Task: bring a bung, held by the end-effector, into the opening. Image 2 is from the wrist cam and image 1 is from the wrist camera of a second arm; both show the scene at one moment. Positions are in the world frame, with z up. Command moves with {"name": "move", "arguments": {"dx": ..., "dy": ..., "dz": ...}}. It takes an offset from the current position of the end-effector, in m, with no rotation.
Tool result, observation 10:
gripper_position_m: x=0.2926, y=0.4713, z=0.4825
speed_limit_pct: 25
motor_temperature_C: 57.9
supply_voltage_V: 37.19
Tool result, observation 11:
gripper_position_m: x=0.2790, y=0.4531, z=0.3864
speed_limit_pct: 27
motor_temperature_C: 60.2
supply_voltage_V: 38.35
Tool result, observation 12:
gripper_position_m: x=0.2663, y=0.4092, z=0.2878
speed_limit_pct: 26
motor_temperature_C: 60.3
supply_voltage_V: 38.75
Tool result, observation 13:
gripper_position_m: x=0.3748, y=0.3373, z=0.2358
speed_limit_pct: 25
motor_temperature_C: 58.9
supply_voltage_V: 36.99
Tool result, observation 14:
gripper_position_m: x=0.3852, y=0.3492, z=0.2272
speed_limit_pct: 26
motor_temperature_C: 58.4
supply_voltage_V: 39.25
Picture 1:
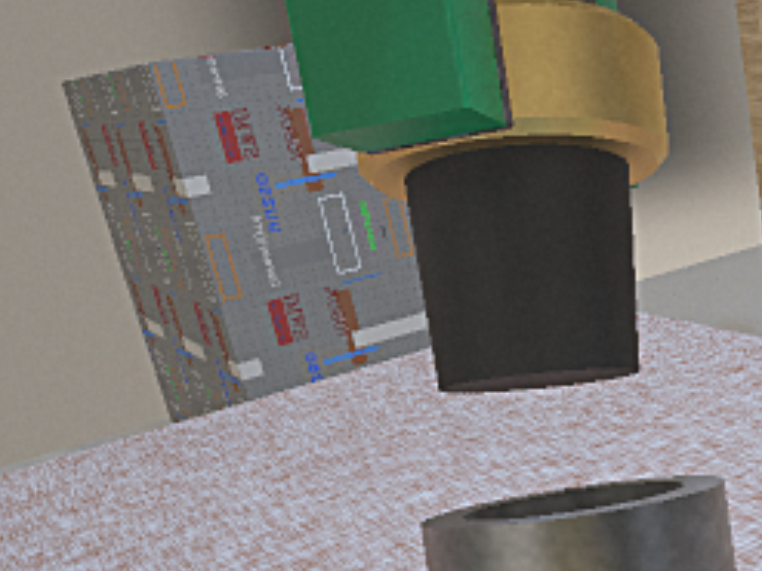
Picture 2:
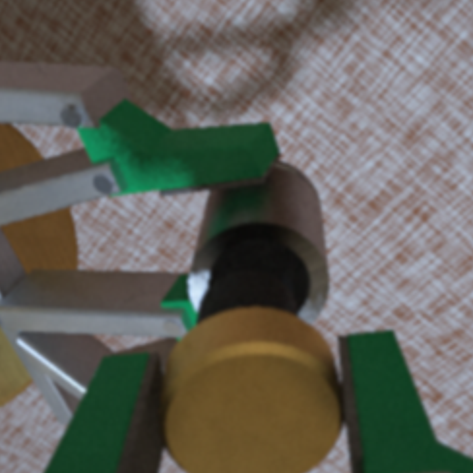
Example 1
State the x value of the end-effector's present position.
0.3852 m
